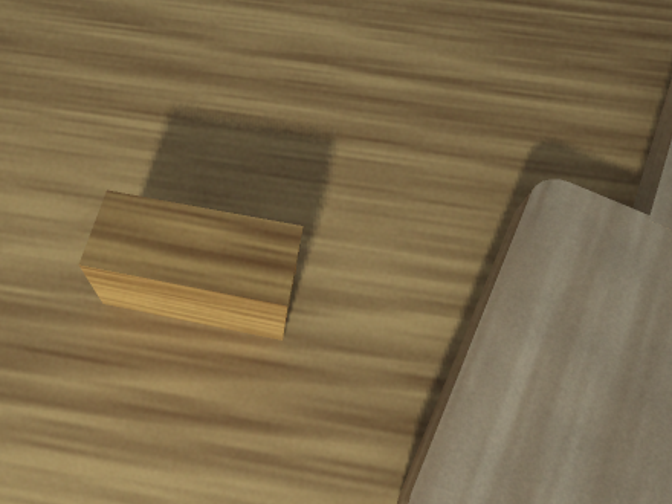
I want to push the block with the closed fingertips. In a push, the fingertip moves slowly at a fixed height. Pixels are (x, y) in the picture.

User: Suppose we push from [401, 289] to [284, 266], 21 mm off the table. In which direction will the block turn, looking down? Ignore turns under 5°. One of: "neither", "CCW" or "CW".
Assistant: neither
